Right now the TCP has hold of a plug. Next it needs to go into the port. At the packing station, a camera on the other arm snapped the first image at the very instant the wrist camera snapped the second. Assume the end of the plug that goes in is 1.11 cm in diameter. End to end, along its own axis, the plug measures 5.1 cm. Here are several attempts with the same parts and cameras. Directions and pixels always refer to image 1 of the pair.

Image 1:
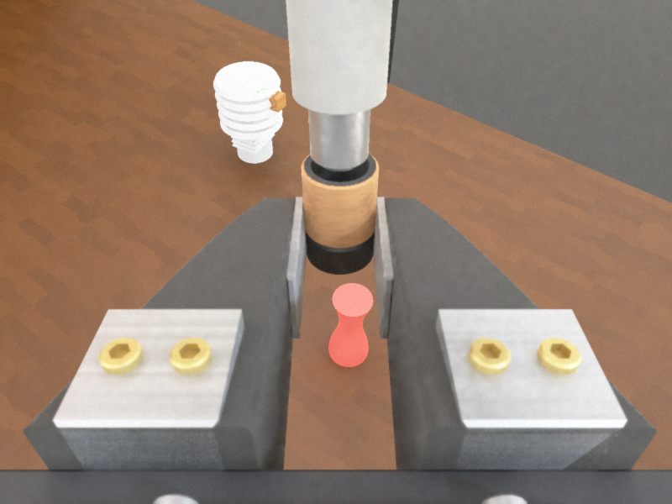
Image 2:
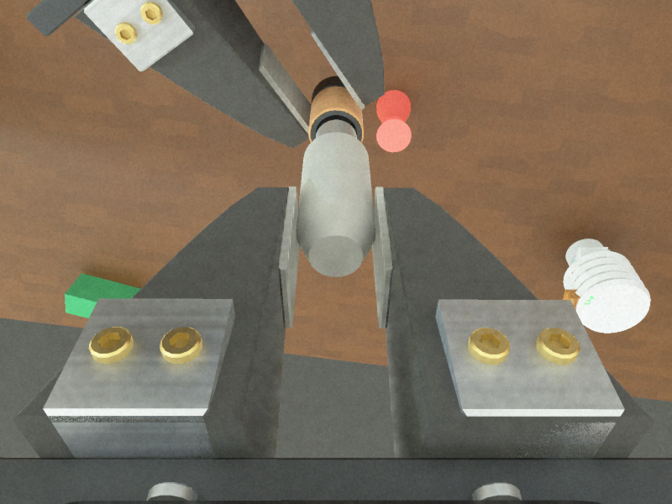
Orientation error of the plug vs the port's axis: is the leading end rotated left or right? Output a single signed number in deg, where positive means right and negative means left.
0.0
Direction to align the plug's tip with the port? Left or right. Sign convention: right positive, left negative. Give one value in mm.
0
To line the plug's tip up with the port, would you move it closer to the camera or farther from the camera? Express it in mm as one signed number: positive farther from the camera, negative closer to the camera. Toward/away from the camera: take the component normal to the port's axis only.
0
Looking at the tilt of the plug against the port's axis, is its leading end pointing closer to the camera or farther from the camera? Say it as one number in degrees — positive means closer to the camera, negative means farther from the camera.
0.0
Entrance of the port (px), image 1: (340, 165)
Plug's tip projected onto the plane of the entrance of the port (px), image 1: (339, 165)
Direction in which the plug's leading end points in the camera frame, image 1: [0.00, 0.73, 0.69]

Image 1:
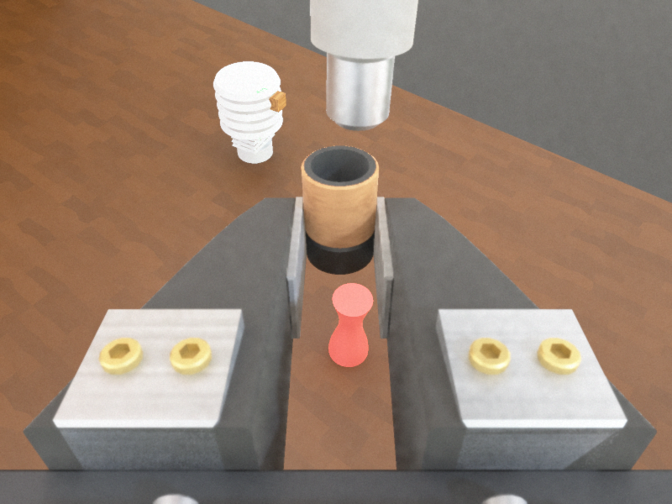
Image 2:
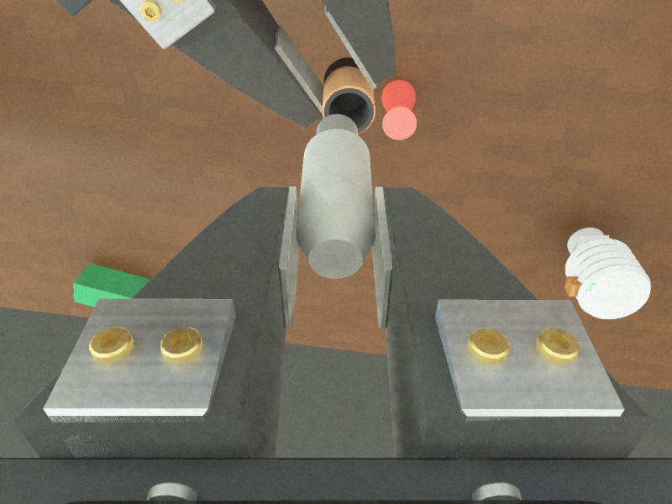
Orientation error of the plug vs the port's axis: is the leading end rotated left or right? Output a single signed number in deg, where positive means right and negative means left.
-1.8
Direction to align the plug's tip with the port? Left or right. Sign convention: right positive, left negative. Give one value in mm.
-3
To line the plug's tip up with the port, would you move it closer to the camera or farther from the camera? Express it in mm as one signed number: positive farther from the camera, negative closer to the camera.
1
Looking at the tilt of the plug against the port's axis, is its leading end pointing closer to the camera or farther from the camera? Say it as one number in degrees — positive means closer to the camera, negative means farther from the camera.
2.2
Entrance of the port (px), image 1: (340, 165)
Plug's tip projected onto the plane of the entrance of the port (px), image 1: (355, 169)
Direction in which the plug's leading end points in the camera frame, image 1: [-0.03, 0.75, 0.66]
